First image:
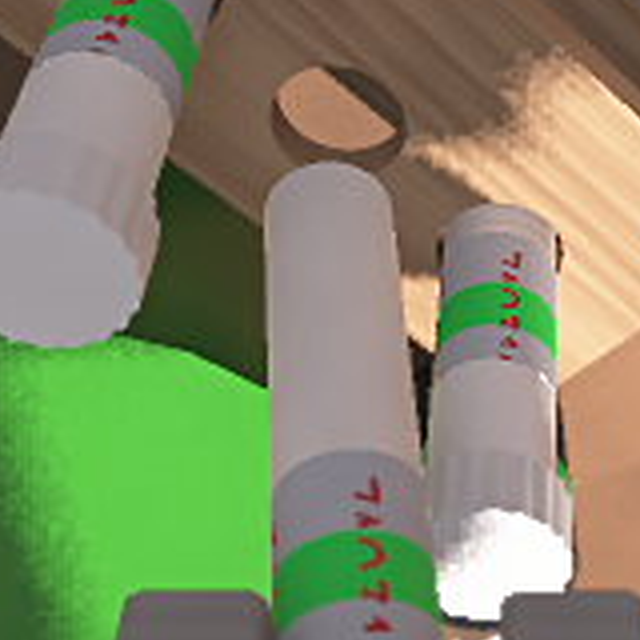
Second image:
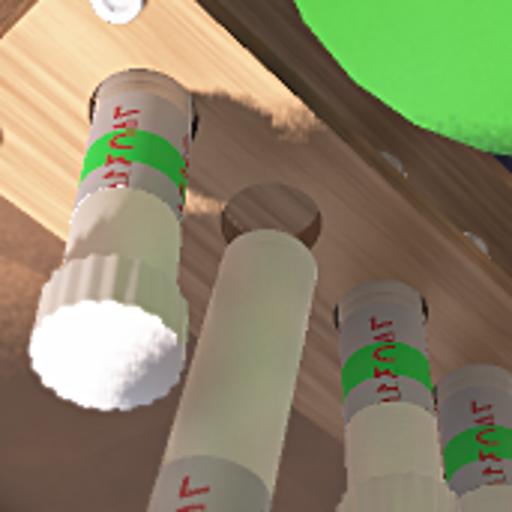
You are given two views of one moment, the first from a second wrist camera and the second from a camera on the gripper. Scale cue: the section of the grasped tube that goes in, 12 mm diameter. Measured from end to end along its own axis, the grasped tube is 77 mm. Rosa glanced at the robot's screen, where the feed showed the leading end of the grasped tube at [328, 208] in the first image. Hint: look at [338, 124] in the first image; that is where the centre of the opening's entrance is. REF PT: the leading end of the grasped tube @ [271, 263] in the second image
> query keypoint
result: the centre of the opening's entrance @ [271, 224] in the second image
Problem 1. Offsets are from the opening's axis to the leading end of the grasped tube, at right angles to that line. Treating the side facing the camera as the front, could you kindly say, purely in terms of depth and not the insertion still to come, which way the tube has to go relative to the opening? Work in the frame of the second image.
Toward the back

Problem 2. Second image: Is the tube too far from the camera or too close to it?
Too close to the camera, by 2.1 mm.
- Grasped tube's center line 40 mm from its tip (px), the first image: [350, 524]
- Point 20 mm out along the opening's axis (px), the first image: [315, 252]
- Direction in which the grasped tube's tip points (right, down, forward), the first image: [-0.15, -0.68, 0.72]
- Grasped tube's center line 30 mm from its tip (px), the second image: [227, 438]
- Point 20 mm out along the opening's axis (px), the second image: [270, 325]
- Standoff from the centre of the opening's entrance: 10.8 mm
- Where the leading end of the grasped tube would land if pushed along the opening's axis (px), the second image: [271, 211]
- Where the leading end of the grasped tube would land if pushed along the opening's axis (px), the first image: [339, 142]
